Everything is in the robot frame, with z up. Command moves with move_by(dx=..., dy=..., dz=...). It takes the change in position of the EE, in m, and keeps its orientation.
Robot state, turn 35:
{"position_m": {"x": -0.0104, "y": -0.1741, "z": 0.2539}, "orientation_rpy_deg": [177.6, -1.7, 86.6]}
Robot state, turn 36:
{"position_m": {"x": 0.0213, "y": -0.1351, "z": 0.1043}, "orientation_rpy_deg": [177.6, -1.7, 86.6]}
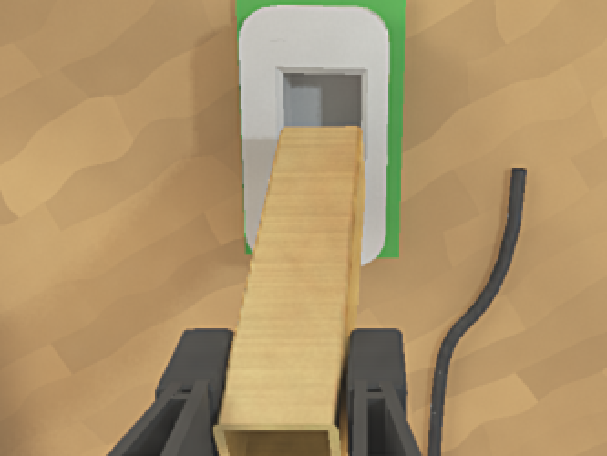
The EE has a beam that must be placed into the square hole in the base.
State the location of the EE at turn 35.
{"x": -0.0104, "y": -0.1741, "z": 0.2539}

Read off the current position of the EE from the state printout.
{"x": 0.0213, "y": -0.1351, "z": 0.1043}
